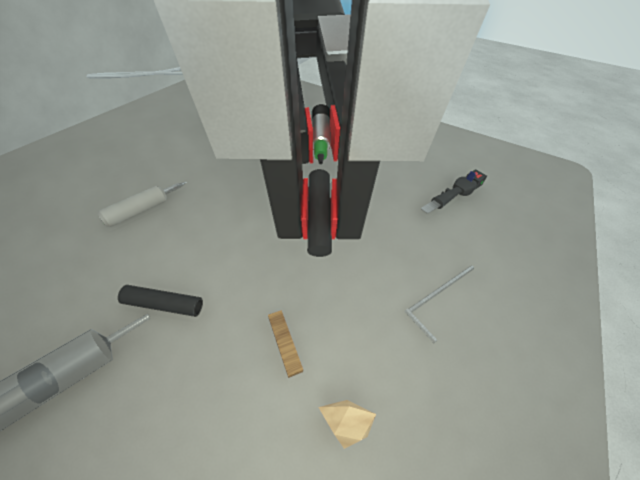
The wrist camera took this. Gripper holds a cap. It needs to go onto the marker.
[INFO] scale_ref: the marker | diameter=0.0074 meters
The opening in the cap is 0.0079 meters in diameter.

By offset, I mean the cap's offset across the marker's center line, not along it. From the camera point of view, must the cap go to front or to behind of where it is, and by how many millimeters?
To front, 3.5 mm

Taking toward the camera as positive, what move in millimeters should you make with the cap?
3.5 mm

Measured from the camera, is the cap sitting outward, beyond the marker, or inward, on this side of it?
Outward
